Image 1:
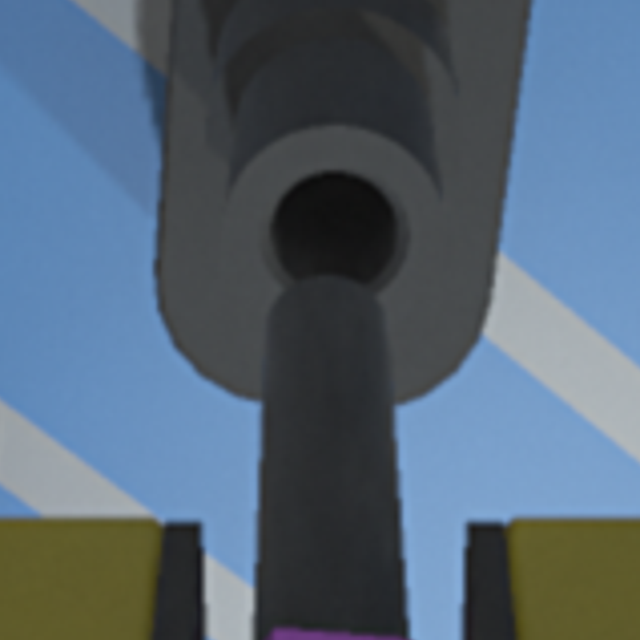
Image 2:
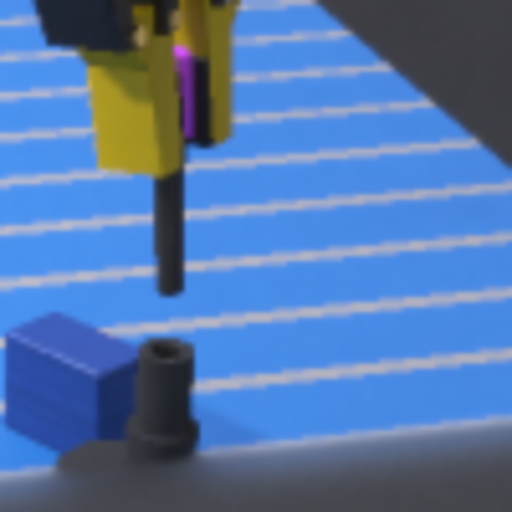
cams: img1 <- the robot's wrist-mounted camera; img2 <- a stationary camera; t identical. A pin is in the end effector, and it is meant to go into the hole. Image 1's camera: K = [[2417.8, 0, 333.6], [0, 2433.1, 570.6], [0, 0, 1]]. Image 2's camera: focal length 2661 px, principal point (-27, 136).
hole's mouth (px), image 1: (334, 236)
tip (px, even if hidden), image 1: (326, 329)
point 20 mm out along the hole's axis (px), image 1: (334, 360)
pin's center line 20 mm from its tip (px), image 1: (329, 503)
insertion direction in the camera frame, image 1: [0.00, -0.46, 0.89]
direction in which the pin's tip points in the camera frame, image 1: [-0.01, -0.51, 0.86]
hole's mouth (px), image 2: (166, 349)
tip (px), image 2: (169, 291)
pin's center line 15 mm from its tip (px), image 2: (169, 233)
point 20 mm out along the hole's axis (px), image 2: (170, 274)
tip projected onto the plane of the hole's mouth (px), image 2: (167, 348)
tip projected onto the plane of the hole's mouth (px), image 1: (327, 238)
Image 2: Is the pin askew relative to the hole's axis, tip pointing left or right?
right
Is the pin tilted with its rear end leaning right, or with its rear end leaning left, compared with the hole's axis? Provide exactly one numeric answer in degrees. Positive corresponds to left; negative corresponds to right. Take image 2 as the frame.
3
